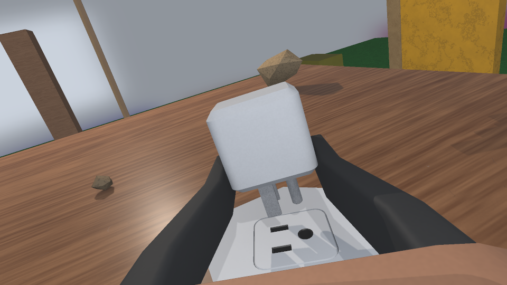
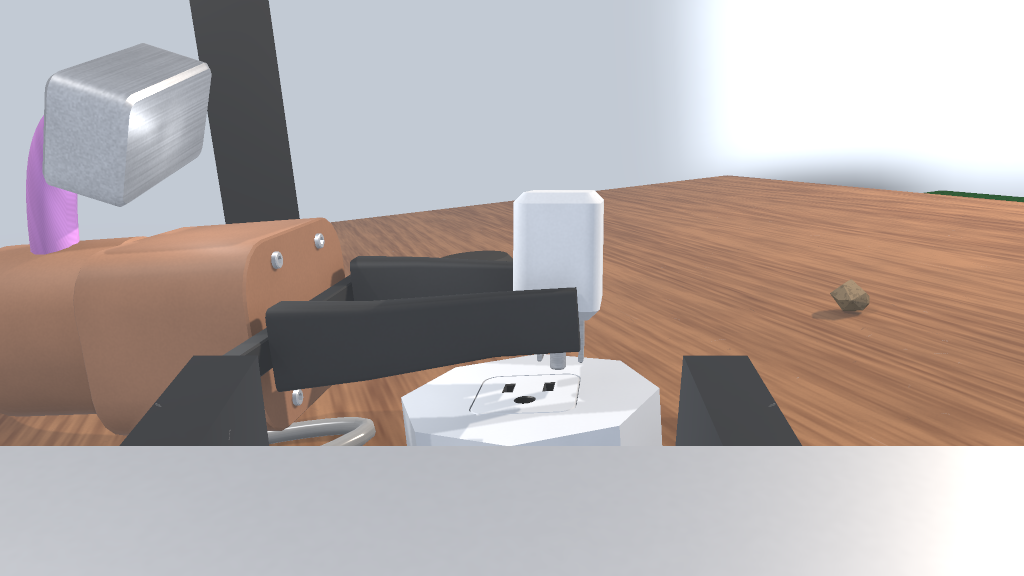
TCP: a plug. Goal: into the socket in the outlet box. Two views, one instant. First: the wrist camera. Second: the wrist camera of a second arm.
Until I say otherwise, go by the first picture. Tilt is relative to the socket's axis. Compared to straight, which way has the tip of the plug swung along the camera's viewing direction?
Toward the camera
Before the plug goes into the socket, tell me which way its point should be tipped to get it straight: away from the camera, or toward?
Away
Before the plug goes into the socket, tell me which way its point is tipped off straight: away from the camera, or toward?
Toward
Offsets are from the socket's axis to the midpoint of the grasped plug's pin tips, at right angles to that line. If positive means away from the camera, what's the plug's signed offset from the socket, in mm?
+10.7 mm
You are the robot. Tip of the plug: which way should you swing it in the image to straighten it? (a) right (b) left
b
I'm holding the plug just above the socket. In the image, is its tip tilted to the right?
Yes
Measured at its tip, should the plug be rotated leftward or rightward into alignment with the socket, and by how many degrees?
Leftward, 5°
